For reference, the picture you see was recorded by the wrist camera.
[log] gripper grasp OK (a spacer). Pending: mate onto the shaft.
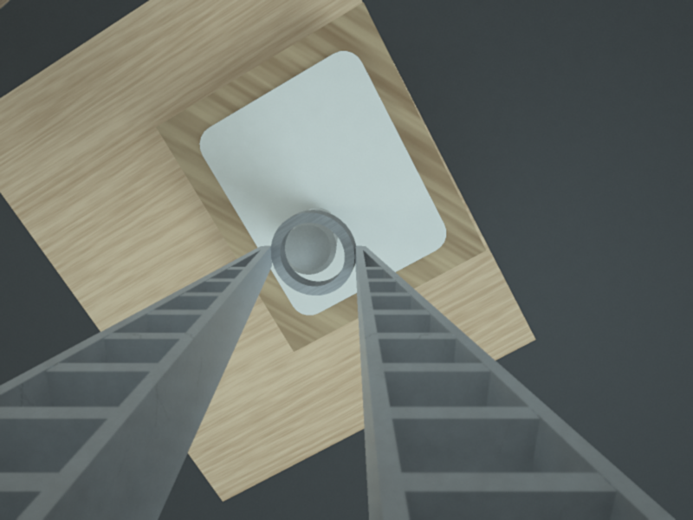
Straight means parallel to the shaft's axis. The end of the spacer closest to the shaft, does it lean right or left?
It leans right.
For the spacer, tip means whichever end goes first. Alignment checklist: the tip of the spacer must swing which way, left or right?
left
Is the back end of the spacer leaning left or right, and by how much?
Left, 10°
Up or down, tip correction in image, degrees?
Down 6°
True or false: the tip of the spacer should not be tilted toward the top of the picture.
True
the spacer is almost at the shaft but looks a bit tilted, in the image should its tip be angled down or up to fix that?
its tip should be angled down.
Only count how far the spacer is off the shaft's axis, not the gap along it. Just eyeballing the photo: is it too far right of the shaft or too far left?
It's too far right.
